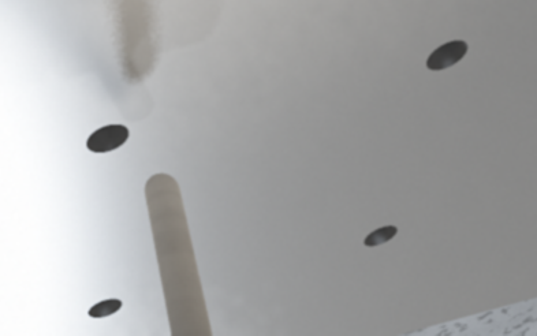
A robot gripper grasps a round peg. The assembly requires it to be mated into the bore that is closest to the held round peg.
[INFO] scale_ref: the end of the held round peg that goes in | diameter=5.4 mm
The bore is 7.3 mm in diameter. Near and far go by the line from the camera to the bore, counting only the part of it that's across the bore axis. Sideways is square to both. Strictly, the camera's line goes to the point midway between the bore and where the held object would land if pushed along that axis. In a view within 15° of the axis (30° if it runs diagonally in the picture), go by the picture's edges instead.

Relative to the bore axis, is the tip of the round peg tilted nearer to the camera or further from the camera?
further

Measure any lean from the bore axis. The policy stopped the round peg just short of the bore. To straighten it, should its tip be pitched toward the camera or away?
Its tip should be pitched toward the camera.

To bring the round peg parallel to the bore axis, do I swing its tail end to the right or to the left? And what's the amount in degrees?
10.9° right

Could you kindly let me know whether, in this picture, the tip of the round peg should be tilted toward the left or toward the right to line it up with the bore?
The tip should be tilted toward the left.

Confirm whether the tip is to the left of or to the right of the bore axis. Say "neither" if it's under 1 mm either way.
right

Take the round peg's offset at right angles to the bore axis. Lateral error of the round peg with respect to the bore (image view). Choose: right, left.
Right

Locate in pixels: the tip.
[159, 176]

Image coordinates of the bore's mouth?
[107, 138]

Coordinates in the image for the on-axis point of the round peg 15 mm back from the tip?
[177, 264]

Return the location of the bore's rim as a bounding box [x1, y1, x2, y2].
[86, 123, 129, 153]

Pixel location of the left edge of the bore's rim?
[86, 147]

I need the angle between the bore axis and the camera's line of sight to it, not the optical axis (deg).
56.6

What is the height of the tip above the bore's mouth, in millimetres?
8.8

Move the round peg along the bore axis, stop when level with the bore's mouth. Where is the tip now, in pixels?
[138, 131]

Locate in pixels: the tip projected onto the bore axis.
[127, 184]
